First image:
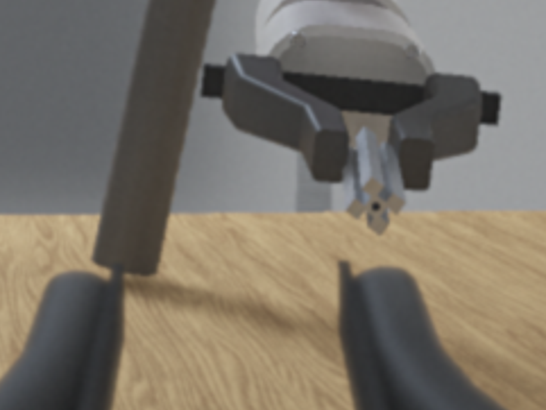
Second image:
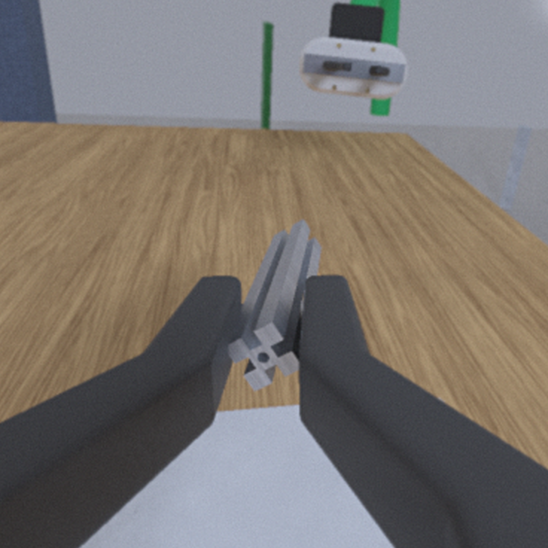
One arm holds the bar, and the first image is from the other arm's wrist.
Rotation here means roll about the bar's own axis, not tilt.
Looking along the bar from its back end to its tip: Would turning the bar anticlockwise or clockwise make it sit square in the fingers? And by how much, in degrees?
31° clockwise

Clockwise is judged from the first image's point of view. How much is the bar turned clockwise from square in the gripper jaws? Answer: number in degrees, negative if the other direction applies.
31

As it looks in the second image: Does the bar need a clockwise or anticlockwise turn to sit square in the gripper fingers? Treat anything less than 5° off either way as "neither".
Clockwise
